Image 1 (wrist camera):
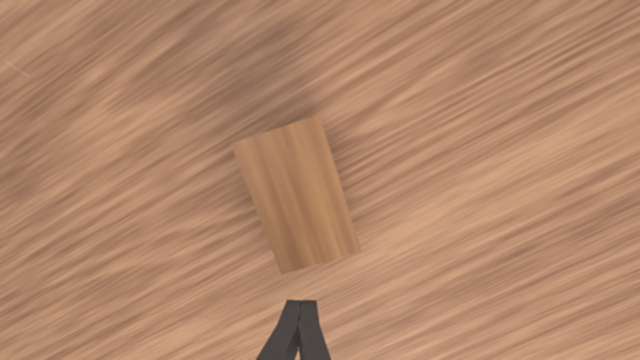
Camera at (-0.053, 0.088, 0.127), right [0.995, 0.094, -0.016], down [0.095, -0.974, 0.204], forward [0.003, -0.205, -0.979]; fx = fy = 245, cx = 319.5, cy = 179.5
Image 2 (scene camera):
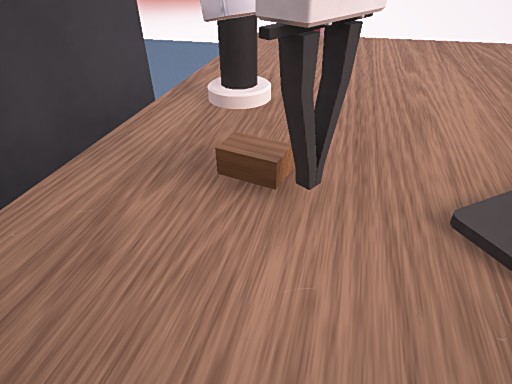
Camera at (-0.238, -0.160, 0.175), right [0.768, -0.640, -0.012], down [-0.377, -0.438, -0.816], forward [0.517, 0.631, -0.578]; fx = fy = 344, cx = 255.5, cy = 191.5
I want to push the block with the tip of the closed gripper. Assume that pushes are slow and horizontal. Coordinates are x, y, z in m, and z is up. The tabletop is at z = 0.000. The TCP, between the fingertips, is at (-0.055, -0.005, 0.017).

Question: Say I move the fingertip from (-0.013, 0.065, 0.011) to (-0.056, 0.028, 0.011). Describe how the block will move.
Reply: It slides, and turns clockwise by about 50° (seen from above).
